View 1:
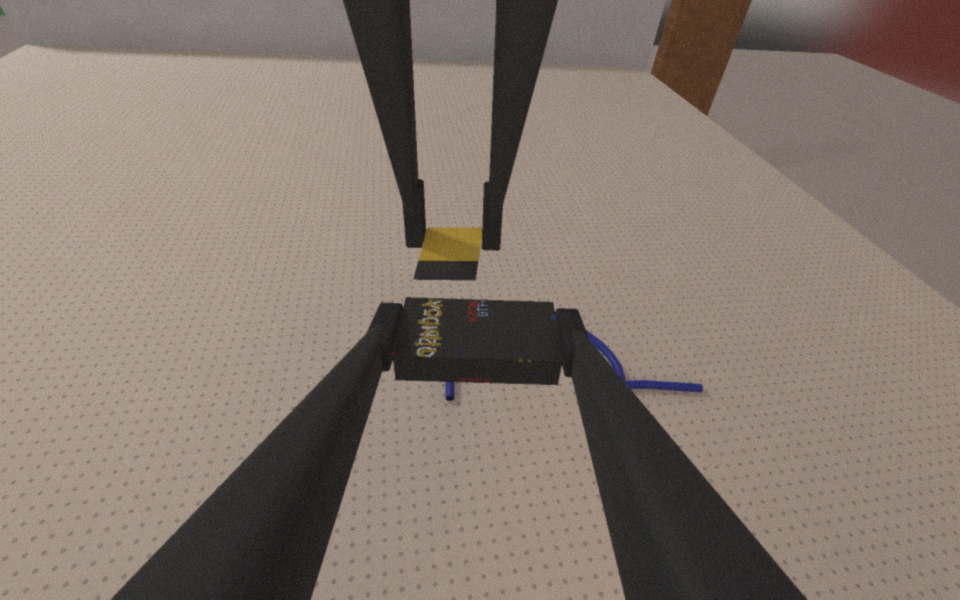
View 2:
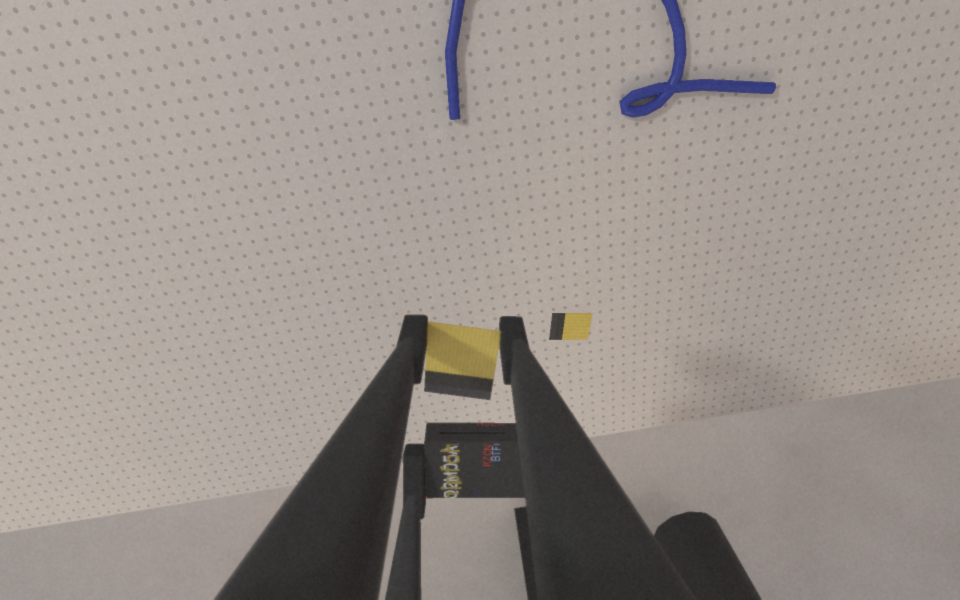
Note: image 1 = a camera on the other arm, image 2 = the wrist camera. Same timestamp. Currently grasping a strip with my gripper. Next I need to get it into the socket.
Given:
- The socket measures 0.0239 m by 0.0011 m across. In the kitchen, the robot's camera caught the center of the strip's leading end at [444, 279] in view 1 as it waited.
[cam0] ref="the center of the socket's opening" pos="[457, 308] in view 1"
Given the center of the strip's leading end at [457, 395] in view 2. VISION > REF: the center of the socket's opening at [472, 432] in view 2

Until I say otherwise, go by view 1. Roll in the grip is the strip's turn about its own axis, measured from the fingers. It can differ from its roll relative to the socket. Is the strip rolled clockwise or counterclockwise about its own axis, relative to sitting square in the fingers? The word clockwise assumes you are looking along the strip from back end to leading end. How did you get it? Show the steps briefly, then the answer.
Across its leading end, its midline runs from [414, 279] to [474, 280]
Square in the fingers, that would run from [414, 277] to [474, 282]
So it's rolled about 6° clockwise
Answer: clockwise

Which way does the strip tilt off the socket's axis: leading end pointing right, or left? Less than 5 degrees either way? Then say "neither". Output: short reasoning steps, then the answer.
Leading end at [444, 279]
30 mm back along its center line: [454, 228]
If it were straight, that would be at [449, 237]
The difference has a component of 4.1 px right
At about 2.41 px/mm, that's 4.1 / 2.41 = 1.7 mm
Its back end leans asin(1.7 / 30) = 3° that way, so its leading end points left
Answer: neither

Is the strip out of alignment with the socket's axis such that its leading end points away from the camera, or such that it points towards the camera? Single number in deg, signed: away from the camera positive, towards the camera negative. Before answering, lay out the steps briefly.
Leading end at [444, 279]
30 mm back along its center line: [454, 228]
If it were straight, that would be at [449, 237]
The difference has a component of 9.7 px towards the camera
At about 2.08 px/mm, that's 9.7 / 2.08 = 4.7 mm
Its back end leans asin(4.7 / 30) = 9° that way, so its leading end points away from the camera
Answer: 9

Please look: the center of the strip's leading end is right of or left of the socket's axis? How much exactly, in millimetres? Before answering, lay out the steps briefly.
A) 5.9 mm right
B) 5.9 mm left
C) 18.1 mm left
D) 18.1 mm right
Leading end at [444, 279], socket at [457, 308]
Gap along the axis ≈ 16.6 mm
Pushed straight in, it lands at [440, 308]
Its miss has a component of 17.2 px left
Scale that way ≈ 2.93 px/mm
Offset = 17.2 / 2.93 = 5.9 mm
Answer: B

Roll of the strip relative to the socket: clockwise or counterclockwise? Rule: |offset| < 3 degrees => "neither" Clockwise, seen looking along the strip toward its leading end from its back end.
clockwise

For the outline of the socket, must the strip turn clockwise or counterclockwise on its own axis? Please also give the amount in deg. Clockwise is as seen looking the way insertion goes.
counterclockwise, 5 degrees
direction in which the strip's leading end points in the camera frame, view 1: [-0.09, 0.73, -0.68]
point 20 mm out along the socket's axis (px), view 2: [474, 387]
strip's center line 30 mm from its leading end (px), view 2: [464, 327]
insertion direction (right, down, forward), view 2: [-0.04, 0.90, 0.42]
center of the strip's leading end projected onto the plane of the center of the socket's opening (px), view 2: [456, 432]
